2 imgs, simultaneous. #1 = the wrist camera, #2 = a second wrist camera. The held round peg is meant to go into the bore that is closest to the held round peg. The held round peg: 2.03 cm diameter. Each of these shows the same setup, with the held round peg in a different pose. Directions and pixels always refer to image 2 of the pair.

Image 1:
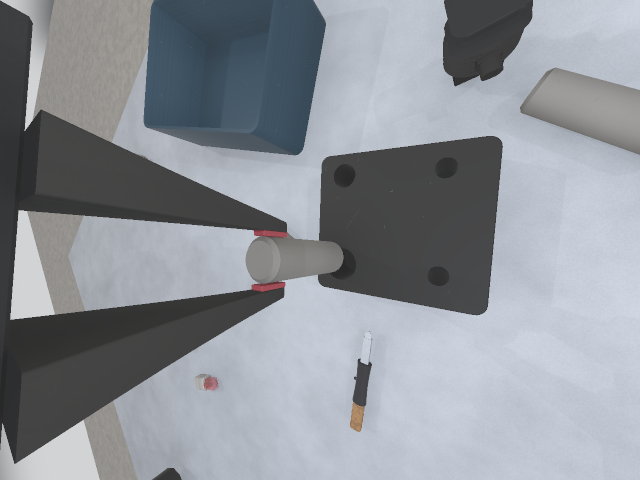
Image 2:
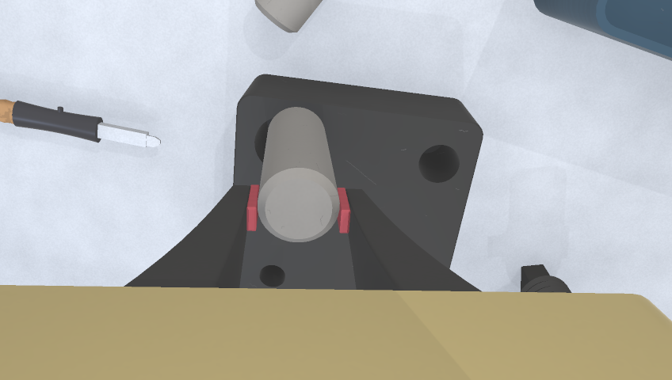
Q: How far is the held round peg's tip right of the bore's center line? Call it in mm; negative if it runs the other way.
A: +3
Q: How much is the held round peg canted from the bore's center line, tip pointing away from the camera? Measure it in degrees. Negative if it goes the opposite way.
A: +3
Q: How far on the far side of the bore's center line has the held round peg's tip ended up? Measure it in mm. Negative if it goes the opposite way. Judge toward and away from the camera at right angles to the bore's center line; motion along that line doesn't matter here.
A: -7
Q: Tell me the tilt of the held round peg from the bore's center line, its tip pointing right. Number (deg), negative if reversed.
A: -5
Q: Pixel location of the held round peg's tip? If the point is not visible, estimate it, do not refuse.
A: (296, 133)

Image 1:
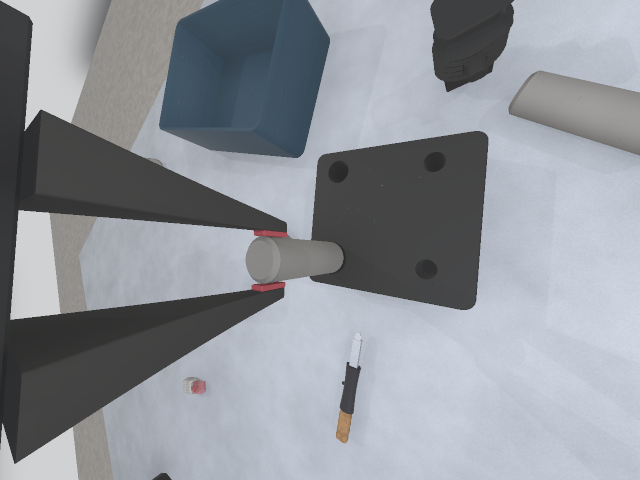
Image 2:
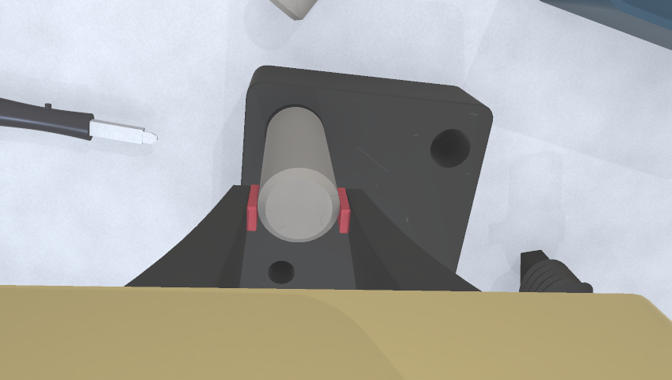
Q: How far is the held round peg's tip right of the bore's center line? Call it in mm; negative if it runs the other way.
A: 0
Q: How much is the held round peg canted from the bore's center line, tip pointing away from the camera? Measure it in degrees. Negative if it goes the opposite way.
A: 0
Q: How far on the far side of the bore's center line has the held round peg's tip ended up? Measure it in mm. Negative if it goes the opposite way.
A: 0
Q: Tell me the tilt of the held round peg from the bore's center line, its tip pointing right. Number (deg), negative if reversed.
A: 0
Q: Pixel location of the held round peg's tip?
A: (295, 133)

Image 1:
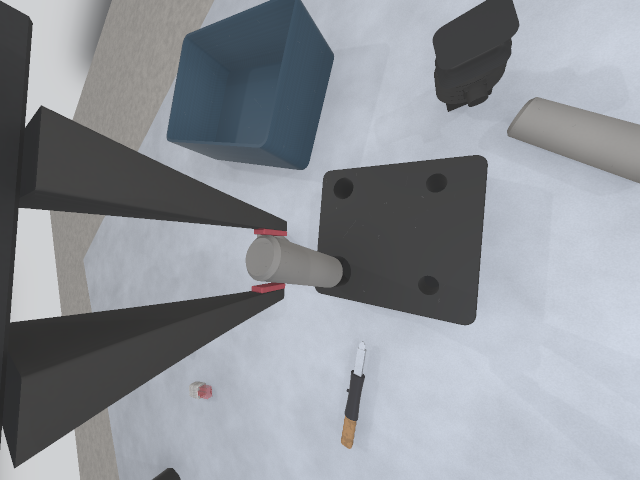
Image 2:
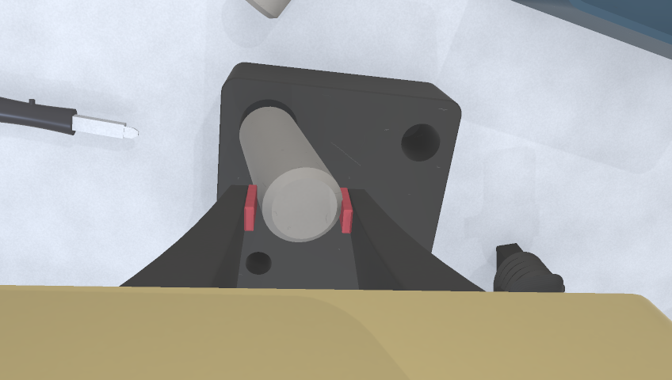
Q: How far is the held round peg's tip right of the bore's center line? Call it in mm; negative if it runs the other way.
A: 0
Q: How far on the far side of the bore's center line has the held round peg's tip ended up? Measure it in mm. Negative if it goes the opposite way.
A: -1
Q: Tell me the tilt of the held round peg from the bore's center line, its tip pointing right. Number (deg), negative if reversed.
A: -10
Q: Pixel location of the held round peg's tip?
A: (267, 133)
